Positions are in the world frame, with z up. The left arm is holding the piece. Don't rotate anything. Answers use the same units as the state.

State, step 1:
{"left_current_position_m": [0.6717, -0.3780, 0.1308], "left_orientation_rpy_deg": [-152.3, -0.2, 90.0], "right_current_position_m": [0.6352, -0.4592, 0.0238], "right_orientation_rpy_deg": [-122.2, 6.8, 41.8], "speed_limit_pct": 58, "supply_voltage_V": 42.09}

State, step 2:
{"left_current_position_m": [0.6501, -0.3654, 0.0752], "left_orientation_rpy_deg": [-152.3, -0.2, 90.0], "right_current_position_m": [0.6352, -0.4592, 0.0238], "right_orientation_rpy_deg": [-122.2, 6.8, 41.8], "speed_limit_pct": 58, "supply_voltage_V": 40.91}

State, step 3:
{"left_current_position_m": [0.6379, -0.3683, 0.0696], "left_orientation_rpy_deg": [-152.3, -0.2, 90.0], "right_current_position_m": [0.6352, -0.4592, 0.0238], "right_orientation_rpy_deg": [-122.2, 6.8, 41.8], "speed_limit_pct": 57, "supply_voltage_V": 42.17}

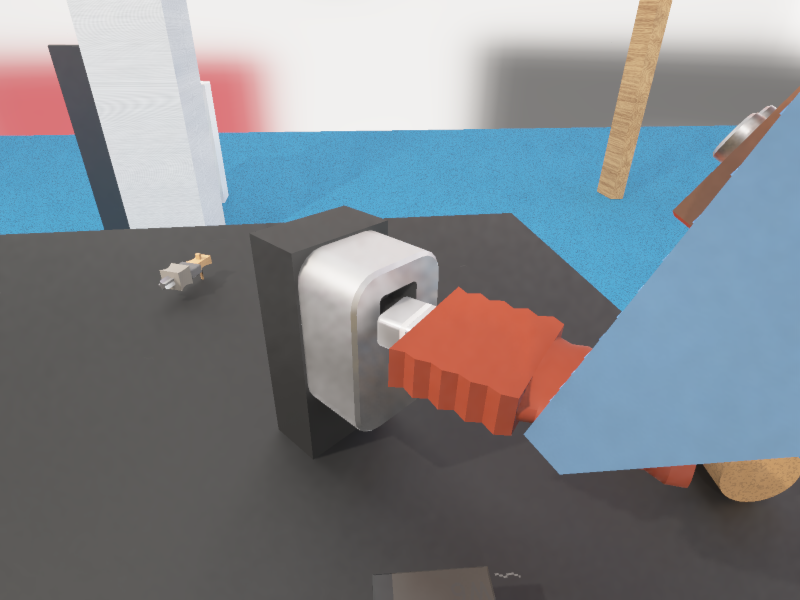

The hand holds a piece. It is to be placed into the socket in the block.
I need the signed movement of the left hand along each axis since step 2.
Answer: [-0.0122, -0.0029, -0.0056]
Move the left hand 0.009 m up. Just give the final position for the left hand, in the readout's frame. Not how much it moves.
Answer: [0.6379, -0.3683, 0.0786]
